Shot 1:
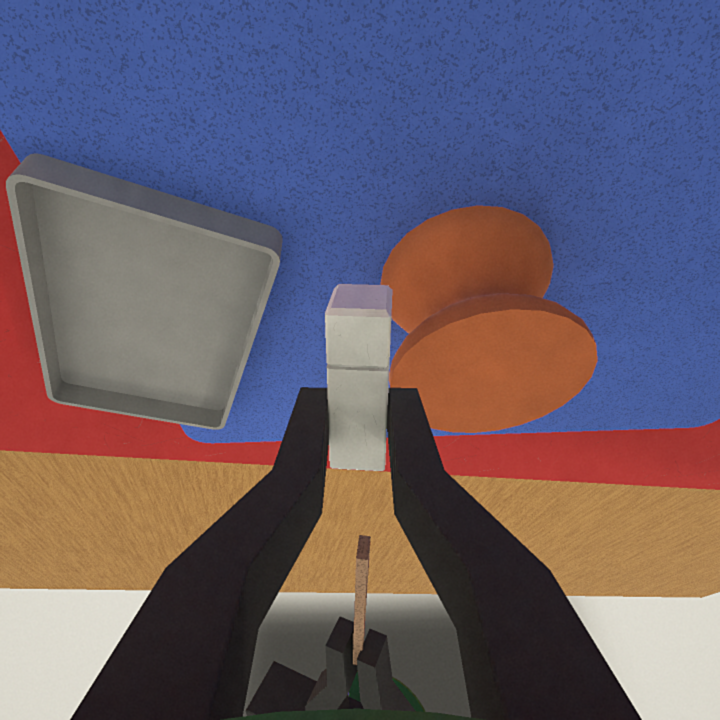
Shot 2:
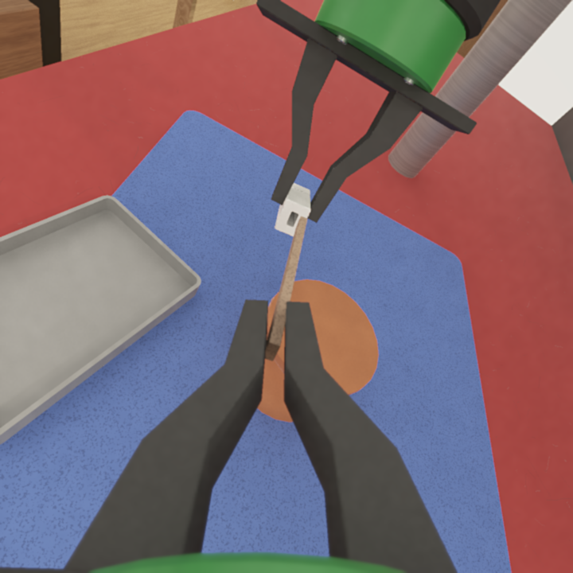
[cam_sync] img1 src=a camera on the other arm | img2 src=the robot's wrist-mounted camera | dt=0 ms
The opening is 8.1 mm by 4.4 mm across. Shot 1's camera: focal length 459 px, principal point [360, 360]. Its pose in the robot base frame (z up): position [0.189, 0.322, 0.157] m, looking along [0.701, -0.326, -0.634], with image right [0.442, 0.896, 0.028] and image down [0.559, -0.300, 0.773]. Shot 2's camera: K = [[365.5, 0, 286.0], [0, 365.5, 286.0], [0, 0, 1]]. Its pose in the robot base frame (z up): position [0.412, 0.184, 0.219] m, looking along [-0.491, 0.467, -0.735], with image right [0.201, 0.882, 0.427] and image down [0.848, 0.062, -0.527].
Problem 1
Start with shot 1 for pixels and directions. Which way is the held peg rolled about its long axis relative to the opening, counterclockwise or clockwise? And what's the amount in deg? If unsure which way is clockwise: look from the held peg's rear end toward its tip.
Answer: 3° counterclockwise
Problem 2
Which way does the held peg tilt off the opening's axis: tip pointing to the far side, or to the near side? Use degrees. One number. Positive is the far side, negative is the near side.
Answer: -10
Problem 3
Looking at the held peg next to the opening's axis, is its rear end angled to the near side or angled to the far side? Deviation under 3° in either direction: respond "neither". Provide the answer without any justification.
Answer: Far side
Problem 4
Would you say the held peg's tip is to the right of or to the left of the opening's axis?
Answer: Right
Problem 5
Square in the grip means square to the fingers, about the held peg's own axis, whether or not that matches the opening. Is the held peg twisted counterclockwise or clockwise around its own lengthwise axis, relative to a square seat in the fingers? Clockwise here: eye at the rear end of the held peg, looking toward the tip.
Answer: Clockwise
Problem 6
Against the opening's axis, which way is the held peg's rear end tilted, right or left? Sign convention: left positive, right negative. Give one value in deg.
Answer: 1
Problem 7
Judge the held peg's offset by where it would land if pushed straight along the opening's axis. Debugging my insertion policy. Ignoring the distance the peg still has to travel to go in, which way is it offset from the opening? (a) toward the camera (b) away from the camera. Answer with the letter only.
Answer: a
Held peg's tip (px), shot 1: [363, 547]
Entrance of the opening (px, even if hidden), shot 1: [359, 448]
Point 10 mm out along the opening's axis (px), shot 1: [359, 476]
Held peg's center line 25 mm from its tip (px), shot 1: [361, 589]
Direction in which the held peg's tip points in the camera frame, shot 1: [0.02, -0.78, -0.62]
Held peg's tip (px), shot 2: [301, 223]
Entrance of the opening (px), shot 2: [292, 219]
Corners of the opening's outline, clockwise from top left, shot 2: [291, 210], [299, 214], [293, 227], [285, 224]
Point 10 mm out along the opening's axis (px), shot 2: [291, 225]
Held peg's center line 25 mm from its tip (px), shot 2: [294, 252]
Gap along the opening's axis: 28.0 mm
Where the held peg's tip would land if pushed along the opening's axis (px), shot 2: [302, 206]
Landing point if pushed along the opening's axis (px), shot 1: [364, 470]
